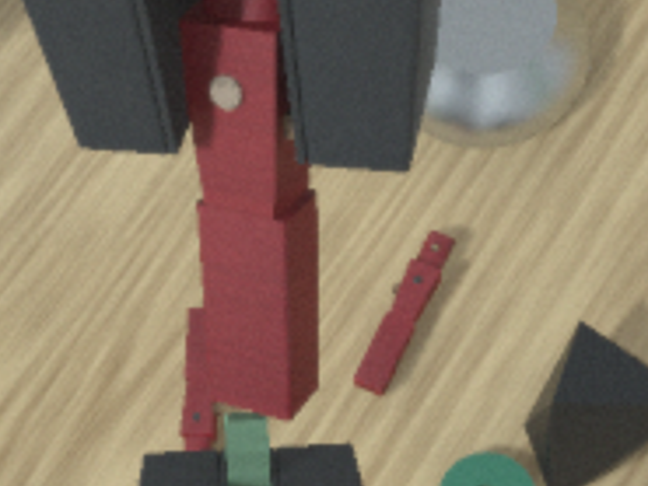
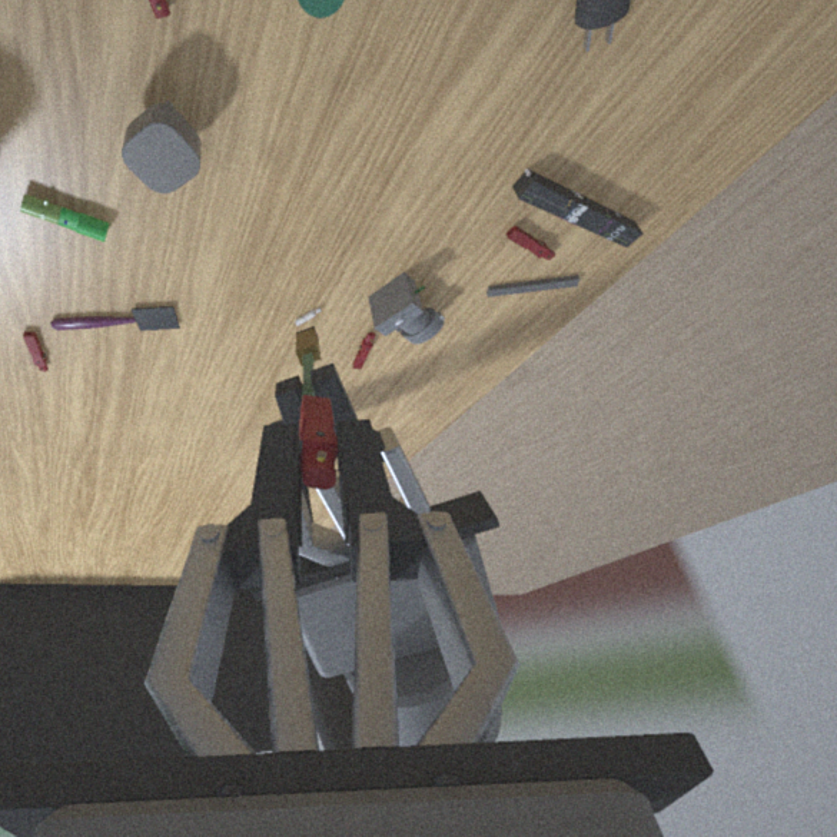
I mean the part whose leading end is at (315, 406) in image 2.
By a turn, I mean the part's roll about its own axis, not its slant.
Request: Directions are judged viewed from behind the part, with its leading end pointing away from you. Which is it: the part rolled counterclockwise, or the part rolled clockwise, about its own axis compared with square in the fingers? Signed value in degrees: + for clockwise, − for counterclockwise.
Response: 13.2
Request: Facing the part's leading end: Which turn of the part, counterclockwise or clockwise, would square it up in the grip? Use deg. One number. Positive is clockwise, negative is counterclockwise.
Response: 13.2
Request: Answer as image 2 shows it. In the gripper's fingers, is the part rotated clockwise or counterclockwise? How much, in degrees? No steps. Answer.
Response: clockwise, 13.2°
